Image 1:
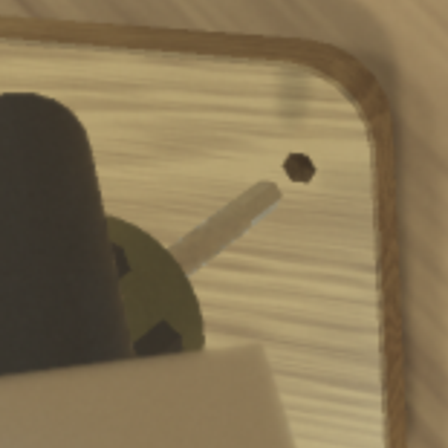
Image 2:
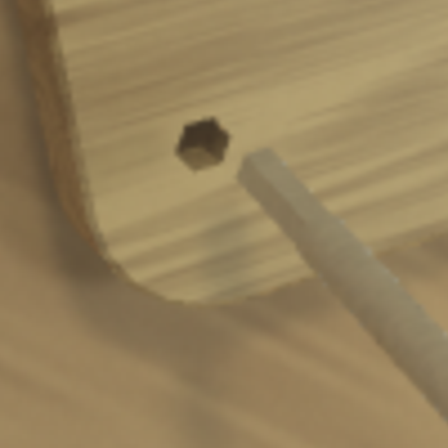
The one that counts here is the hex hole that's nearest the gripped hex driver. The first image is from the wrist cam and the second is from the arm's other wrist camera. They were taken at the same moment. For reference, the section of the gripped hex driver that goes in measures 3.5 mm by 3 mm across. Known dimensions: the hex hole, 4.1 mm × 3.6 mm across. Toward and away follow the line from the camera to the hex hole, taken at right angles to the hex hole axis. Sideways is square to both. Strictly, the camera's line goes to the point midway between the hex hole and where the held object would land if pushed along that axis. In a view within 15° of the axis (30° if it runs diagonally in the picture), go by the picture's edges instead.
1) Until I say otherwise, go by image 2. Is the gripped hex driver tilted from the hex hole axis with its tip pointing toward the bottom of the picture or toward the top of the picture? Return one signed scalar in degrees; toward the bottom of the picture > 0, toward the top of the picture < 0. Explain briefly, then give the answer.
Tip at (258, 168)
20 mm back along its center line: (389, 313)
If it were straight, that would be at (377, 267)
The difference has a component of 50.4 px toward the bottom of the picture
At about 15.09 px/mm, that's 50.4 / 15.09 = 3.3 mm
Its rear end leans asin(3.3 / 20) = 9° that way, so its tip points toward the top of the picture
=> -9
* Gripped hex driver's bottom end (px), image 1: (268, 193)
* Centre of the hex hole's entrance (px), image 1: (299, 167)
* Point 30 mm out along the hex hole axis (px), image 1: (206, 293)
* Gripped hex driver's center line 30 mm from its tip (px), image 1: (160, 275)
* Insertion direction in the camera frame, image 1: [0.45, -0.28, 0.85]
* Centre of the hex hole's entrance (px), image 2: (203, 144)
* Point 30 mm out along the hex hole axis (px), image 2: (377, 292)
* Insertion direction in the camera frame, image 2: [-0.52, -0.26, 0.81]
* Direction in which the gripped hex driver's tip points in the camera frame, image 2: [-0.54, -0.41, 0.73]
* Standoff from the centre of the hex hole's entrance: 7.0 mm
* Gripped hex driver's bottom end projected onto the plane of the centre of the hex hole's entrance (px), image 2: (221, 137)
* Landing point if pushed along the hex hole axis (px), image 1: (288, 167)

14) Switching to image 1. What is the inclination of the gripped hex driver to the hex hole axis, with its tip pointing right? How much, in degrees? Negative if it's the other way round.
6
